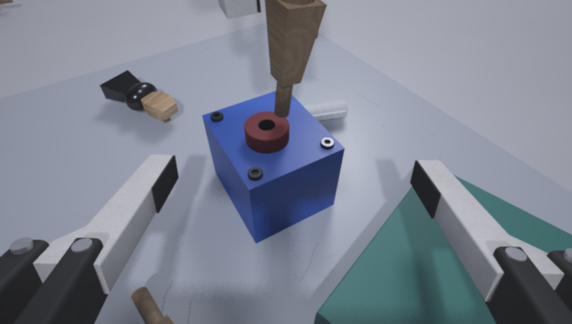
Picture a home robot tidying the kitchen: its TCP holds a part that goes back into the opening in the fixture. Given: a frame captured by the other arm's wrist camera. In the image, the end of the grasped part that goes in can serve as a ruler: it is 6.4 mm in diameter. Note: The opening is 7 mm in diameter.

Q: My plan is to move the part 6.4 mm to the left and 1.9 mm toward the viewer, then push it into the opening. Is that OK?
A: No. Swing the part's back end 5.5° to the left, pivoting on its tip. Then make that move, and guide it straight in.
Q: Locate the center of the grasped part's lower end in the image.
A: (281, 113)
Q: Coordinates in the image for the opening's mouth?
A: (266, 124)
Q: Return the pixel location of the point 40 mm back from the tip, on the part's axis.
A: (292, 17)
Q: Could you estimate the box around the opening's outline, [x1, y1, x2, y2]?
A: [258, 119, 274, 130]
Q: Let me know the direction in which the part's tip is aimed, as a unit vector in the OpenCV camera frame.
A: [-0.10, 0.69, 0.72]
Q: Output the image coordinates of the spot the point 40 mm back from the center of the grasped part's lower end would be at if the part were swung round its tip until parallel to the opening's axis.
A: (281, 17)
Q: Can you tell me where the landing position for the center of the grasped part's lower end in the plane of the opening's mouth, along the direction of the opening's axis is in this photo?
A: (281, 121)
